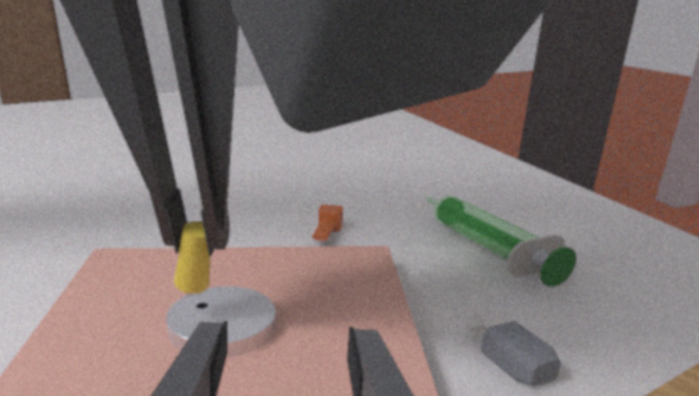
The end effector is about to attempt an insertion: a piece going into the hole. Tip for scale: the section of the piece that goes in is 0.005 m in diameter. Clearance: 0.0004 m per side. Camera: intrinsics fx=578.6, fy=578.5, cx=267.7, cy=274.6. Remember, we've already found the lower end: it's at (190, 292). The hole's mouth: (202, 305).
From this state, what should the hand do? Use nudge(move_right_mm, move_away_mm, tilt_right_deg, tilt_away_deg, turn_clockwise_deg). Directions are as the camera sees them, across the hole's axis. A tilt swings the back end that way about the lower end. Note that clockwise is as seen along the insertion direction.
nudge(4.3, 8.9, -9, 16, 0)
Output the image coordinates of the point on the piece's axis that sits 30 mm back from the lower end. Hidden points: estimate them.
(196, 236)
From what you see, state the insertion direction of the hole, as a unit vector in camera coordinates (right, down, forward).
[0.03, 0.89, 0.46]
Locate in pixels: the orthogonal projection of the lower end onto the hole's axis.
(199, 282)
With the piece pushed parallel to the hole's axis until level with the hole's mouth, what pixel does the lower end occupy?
(193, 317)
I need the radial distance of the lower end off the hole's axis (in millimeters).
10 mm
